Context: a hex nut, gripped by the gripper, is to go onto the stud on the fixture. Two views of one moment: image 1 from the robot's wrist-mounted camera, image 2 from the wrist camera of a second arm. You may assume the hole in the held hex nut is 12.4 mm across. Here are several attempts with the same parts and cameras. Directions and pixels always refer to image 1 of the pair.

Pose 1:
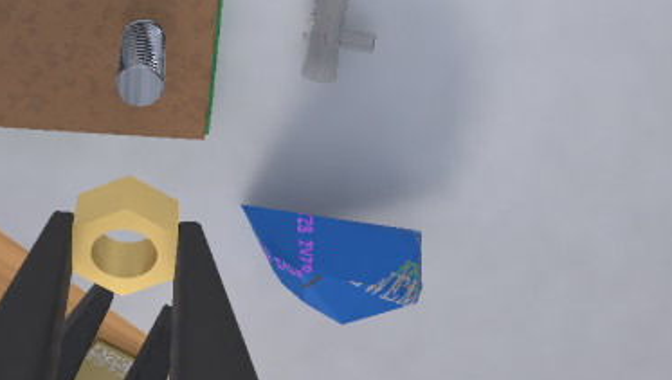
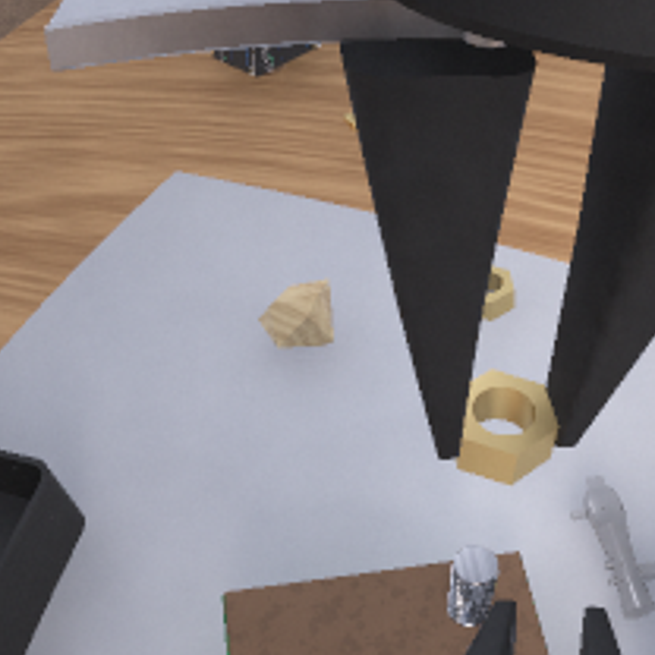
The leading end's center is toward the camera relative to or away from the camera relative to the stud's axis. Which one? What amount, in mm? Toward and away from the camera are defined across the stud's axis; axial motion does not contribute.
0.0 mm
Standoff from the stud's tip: 49.6 mm

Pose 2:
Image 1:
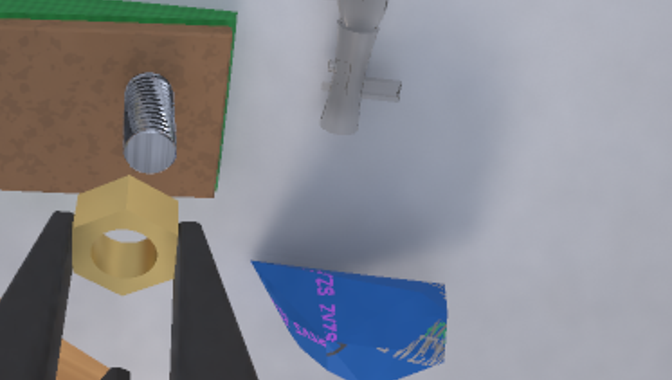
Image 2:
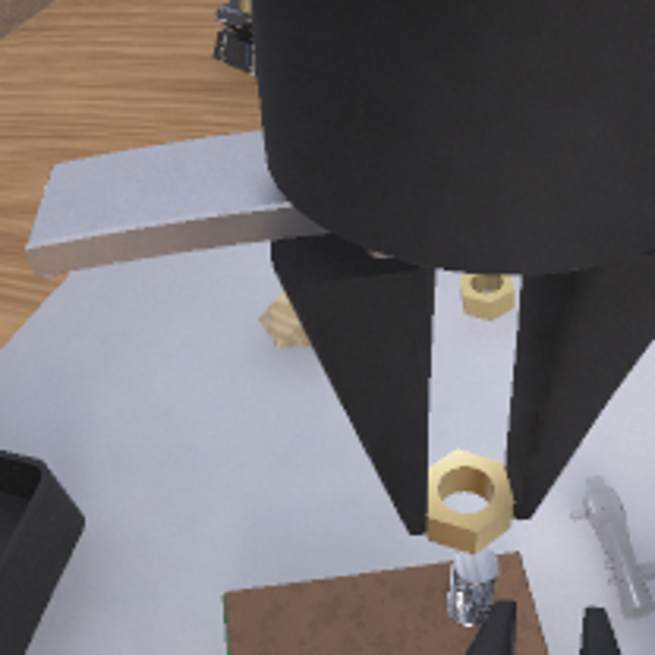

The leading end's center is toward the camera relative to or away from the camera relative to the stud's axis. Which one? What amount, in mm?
Toward, 0.8 mm
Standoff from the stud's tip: 23.1 mm

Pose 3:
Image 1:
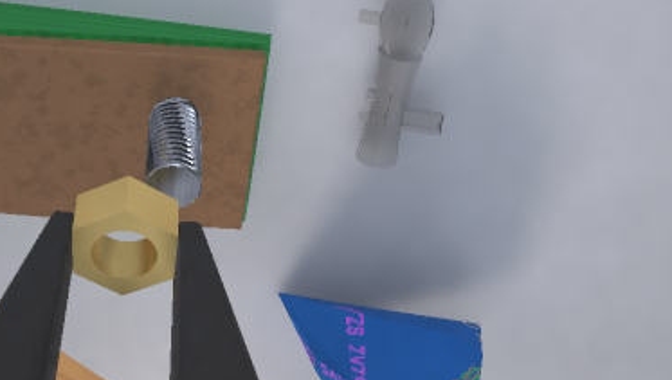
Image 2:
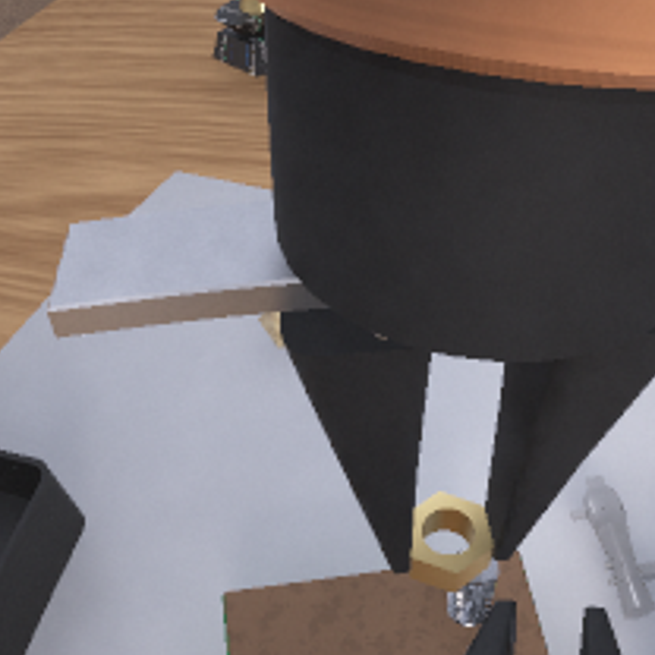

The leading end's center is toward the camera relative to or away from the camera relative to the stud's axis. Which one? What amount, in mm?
Away, 0.9 mm
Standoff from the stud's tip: 9.6 mm

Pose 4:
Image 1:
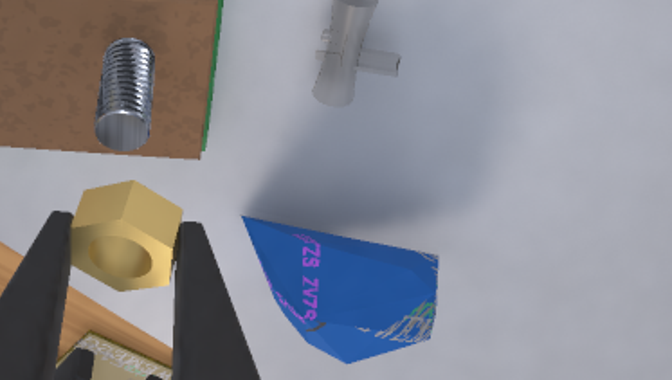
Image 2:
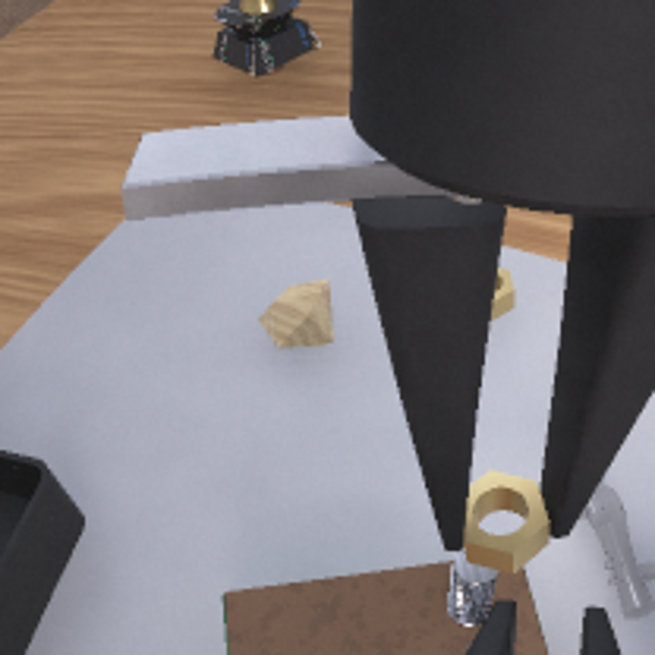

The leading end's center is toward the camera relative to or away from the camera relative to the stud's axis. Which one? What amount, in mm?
Away, 3.6 mm
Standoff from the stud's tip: 19.7 mm

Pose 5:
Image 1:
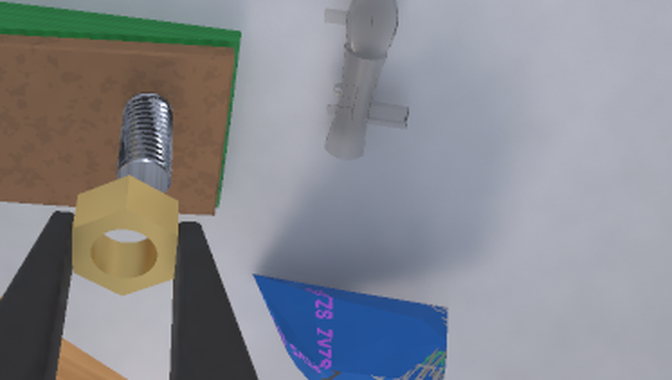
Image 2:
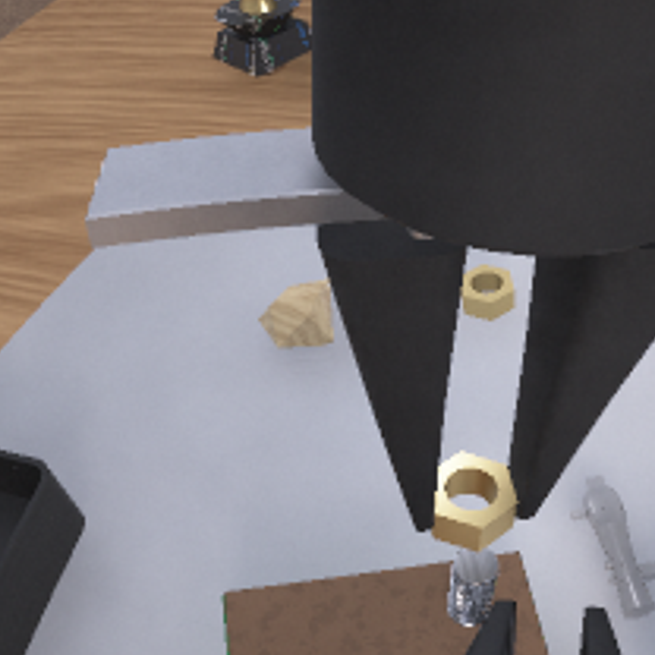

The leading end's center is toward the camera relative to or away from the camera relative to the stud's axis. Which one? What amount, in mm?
Toward, 4.3 mm
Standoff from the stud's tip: 16.8 mm
